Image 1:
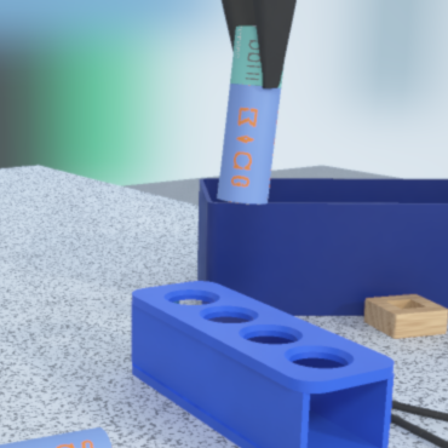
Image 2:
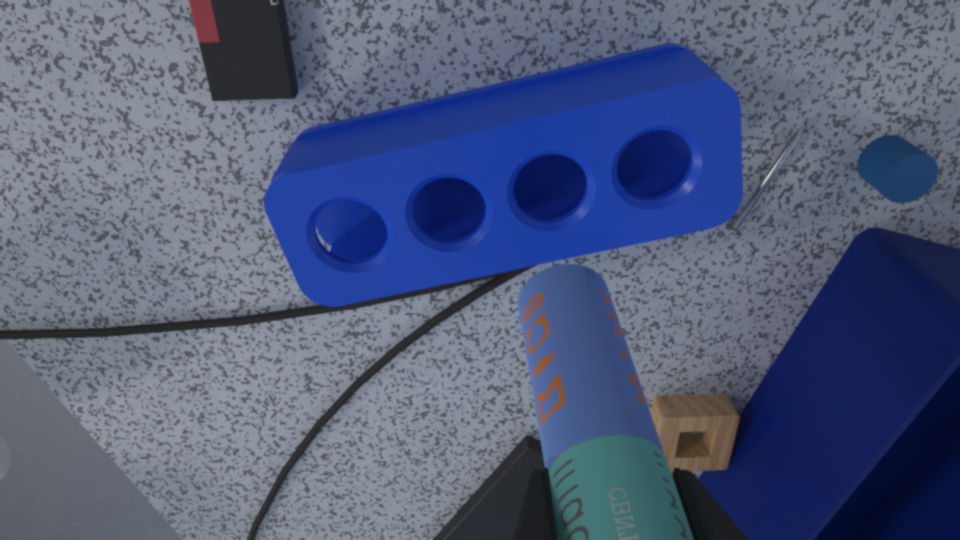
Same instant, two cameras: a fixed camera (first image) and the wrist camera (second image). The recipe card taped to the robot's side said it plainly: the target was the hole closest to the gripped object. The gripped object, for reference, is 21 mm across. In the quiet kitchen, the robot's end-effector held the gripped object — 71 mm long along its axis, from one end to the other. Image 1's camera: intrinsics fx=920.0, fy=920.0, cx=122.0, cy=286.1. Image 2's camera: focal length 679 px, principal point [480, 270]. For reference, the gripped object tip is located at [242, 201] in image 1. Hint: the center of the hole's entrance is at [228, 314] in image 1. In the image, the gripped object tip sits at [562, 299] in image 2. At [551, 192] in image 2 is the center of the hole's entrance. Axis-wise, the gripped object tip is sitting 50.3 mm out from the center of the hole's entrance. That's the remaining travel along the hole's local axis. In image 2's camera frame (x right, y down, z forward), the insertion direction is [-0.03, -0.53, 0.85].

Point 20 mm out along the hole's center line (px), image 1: [230, 269]
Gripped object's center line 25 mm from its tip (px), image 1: [249, 140]
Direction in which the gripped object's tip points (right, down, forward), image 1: [-0.09, 0.98, 0.20]
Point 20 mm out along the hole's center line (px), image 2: [560, 224]
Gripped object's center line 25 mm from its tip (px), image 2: [583, 379]
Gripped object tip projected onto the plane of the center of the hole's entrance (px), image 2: [540, 202]
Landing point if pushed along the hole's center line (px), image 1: [238, 315]

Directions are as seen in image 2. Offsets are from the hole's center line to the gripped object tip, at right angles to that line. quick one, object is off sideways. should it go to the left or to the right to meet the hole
to the right

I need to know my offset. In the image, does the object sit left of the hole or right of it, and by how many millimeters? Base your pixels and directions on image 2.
Left of it, 4 mm

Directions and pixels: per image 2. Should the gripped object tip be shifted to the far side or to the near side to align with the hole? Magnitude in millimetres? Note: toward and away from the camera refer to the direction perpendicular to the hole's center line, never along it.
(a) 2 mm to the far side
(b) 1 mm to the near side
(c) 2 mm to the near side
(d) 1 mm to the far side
c

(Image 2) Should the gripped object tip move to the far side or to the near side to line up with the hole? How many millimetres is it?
2 mm to the near side

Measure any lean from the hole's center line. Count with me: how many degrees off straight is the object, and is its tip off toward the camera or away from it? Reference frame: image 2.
6 degrees, toward the camera.

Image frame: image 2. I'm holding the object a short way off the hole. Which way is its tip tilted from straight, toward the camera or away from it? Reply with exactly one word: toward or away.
toward

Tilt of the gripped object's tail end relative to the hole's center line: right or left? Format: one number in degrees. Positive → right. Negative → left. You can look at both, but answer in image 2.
1

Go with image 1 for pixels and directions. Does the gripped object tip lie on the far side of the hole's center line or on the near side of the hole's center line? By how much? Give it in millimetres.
2 mm to the near side

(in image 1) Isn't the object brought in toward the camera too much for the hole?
Yes

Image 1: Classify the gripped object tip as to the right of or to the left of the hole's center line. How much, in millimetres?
4 mm right
